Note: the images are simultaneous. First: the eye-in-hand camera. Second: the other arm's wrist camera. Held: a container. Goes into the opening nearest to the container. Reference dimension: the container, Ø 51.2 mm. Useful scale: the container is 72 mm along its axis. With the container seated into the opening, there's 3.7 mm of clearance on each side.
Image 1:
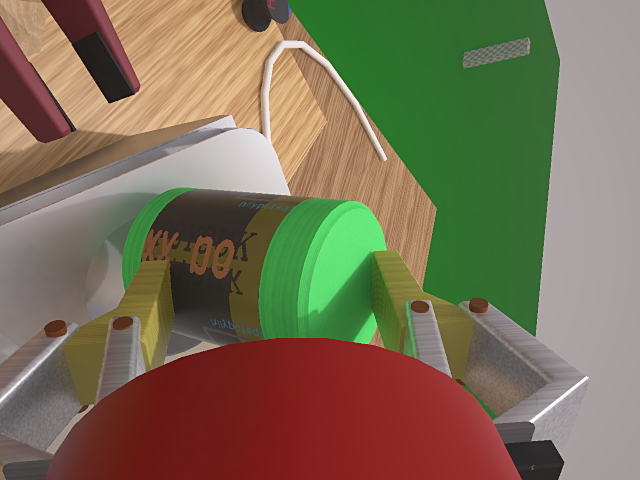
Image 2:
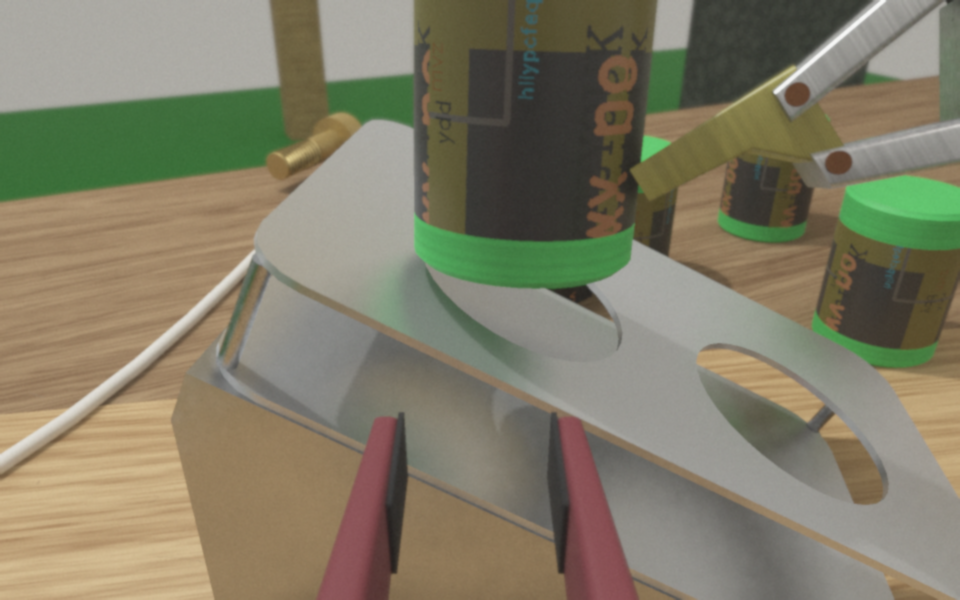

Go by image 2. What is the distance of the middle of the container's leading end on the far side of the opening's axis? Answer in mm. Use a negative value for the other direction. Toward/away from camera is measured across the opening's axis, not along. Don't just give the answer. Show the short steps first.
Image 2: leading end at [521, 255], opening at [524, 284]
Image 1: leading end at [178, 257], opening at [167, 285]
Let g be the gap along the axis, d the offset away from image 2's camera, and s the offset to the right in image 2
s ≈ -4.3 mm
In image 2 it looks 5.6 mm out along the axis: 0.9 g + 0.44 d + 0.01 s = 5.6
In image 1 it looks -4.2 mm out along the axis: 0.38 g + 0.83 d - 0.42 s = -4.2
Solving: g = 12.6 mm, d = -13.0 mm
Answer: -13.0

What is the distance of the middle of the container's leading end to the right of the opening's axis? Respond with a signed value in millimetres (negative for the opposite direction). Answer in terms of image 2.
-4.3

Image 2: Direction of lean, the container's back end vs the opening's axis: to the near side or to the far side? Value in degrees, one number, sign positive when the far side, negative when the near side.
5

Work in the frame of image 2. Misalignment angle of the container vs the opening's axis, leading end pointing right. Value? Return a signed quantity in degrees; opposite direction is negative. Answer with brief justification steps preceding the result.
Leading end at [521, 255]
50 mm back along its center line: [532, 34]
If it were straight, that would be at [630, 63]
The difference has a component of 102.1 px left
At about 4.72 px/mm, that's 102.1 / 4.72 = 21.6 mm
Its back end leans asin(21.6 / 50) = 26° that way, so its leading end points right
Answer: 26
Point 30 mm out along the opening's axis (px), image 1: [192, 308]
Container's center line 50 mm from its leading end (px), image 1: [291, 278]
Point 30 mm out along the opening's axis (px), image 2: [580, 189]
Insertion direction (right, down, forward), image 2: [-0.42, 0.77, 0.48]
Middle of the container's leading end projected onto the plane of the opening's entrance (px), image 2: [498, 296]
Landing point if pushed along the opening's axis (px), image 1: [168, 250]

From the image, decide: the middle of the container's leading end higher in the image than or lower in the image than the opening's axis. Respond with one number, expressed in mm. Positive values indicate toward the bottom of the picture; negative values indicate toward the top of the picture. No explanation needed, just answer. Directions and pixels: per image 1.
-13.6

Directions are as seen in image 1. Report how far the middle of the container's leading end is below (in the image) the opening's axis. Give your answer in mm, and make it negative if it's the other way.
-13.6

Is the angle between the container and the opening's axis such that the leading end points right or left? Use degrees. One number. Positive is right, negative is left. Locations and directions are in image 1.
-26
